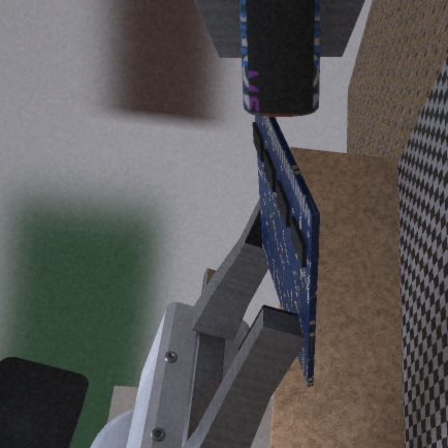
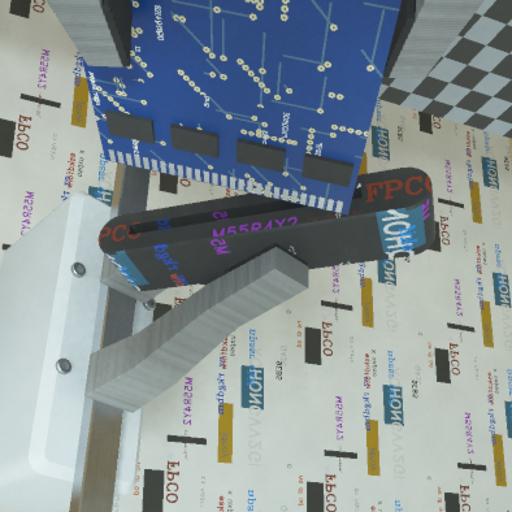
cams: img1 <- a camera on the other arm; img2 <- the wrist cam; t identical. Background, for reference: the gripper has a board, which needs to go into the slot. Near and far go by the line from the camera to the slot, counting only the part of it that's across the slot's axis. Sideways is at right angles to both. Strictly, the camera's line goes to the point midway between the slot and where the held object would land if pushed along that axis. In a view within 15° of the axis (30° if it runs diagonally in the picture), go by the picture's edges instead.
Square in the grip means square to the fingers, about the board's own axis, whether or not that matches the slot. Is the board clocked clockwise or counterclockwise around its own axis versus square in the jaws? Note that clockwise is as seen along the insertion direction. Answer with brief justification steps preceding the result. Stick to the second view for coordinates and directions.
Across its leading end, its midline runs from [109, 158] to [344, 211]
Square in the fingers, that would run from [103, 179] to [347, 189]
So it's rolled about 13° clockwise
Answer: clockwise
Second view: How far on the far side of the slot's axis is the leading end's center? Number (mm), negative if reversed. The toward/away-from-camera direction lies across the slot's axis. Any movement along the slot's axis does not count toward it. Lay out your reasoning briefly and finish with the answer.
The second view: leading end at [225, 184], slot at [239, 212]
The first view: leading end at [281, 137], slot at [283, 85]
Let g be the gap along the axis, d the offset away from the second view's camera, and s the offset to the right in the second view
s ≈ -0.2 mm
In the second view it looks 6.7 mm out along the axis: 0.66 g + 0.75 d = 6.7
In the first view it looks 10.7 mm out along the axis: 0.99 g + 0.05 d - 0.11 s = 10.7
Solving: g = 10.8 mm, d = -0.6 mm
Answer: -0.6
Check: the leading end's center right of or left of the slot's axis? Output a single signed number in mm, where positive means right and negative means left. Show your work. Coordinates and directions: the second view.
Leading end at [225, 184], slot at [239, 212]
Gap along the axis ≈ 10.7 mm
Pushed straight in, it lands at [239, 213]
Its miss has a component of 0.9 px left
Scale that way ≈ 4.24 px/mm
Offset = 0.9 / 4.24 = 0.2 mm
Answer: -0.2
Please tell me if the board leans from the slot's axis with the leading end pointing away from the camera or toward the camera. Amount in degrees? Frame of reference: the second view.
away, 7°
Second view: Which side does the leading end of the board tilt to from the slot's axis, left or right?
left
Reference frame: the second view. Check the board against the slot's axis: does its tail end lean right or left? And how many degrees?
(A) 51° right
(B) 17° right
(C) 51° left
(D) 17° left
B
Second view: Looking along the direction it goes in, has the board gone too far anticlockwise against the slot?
No
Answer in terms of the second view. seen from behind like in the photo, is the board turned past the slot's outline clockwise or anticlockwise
clockwise
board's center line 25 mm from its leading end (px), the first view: [283, 228]
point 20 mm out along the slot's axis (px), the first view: [284, 179]
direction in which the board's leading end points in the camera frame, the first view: [-0.02, -0.68, -0.73]
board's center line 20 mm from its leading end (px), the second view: [225, 116]
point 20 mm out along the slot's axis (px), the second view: [211, 154]
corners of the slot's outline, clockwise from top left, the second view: [129, 224], [361, 187], [361, 197], [128, 234]
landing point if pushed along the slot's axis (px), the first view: [280, 85]
